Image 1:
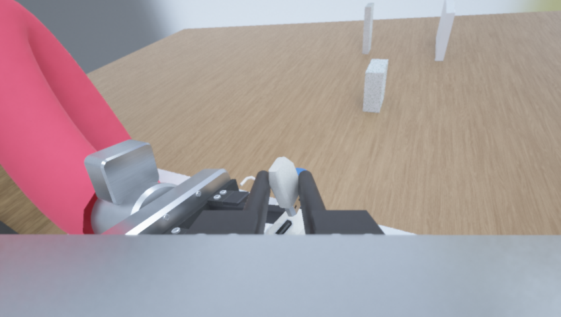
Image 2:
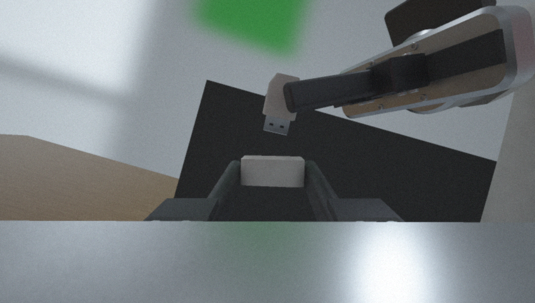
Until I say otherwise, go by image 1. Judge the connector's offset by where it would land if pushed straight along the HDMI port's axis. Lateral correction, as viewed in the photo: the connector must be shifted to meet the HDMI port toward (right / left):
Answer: Left
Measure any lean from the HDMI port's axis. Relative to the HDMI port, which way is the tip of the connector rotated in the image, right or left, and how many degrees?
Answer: Right, 20 degrees
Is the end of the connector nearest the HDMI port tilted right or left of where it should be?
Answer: right
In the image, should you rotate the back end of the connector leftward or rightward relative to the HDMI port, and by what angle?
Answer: Rightward, 20°
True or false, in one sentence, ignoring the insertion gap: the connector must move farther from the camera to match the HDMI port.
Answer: False, it must not move farther from the camera.
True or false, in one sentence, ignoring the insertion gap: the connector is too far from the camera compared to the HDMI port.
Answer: True, it is too far from the camera.
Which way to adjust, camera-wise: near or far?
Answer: Near.
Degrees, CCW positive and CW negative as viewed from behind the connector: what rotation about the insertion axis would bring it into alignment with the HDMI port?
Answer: -6°
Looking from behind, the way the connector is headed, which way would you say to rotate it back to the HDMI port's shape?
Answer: Clockwise.
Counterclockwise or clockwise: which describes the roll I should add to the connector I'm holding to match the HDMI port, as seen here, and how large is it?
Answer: Clockwise, 6°.
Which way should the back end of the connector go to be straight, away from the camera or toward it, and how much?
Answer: Away from the camera, 4 degrees.
